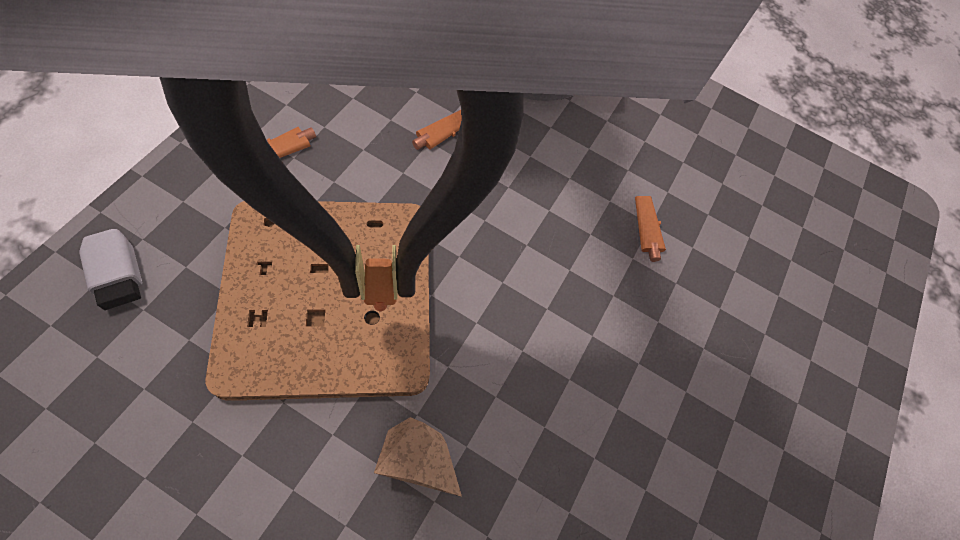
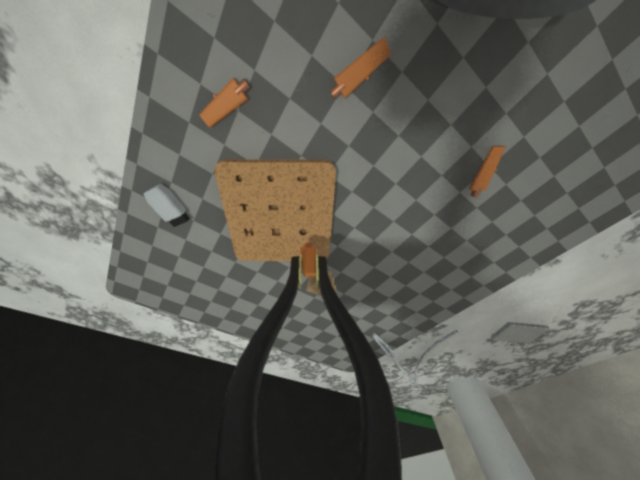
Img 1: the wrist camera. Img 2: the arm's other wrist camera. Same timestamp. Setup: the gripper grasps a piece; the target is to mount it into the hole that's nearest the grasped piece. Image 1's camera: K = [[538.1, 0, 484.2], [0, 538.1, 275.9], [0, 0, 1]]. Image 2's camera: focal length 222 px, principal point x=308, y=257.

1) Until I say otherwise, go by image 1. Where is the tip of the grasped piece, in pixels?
x=380, y=305
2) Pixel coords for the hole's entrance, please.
x=372, y=317
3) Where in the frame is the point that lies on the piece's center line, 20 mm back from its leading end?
x=379, y=283
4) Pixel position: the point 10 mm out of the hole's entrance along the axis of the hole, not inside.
x=370, y=309
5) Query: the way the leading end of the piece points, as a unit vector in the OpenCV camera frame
[-0.15, 0.45, 0.88]
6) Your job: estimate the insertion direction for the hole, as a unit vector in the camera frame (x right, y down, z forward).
[-0.13, 0.42, 0.90]
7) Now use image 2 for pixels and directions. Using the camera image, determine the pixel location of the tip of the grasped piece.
x=307, y=244
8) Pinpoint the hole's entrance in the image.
x=302, y=232
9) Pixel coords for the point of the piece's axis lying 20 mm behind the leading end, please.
x=308, y=260
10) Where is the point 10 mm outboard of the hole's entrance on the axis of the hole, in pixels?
x=302, y=238
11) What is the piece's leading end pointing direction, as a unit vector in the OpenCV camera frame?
[-0.03, -0.60, 0.80]
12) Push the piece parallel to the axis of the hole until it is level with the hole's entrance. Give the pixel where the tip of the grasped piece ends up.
x=307, y=233
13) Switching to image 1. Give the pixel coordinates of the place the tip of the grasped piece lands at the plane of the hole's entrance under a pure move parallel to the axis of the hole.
x=382, y=320
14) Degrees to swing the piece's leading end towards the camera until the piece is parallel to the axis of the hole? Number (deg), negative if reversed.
-2
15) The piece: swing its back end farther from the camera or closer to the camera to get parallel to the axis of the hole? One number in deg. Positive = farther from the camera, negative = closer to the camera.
-2
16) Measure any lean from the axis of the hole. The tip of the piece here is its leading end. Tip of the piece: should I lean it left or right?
Right.
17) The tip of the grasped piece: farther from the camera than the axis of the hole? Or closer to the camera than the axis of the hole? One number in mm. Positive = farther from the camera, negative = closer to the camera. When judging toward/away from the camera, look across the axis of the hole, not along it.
-1.7
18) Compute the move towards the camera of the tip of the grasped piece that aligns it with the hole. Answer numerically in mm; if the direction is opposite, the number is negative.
-1.7
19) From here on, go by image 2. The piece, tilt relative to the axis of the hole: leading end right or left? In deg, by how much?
1° left
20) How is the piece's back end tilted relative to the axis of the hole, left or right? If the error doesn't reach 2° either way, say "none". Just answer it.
none
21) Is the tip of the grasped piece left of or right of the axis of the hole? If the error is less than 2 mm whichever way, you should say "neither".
Right
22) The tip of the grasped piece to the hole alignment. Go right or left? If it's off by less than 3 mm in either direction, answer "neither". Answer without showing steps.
Left
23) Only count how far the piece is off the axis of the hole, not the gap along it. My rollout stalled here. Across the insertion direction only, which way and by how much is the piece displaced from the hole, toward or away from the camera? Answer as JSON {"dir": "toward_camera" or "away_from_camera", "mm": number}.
{"dir": "away_from_camera", "mm": 1.1}
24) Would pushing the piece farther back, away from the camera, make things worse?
Yes
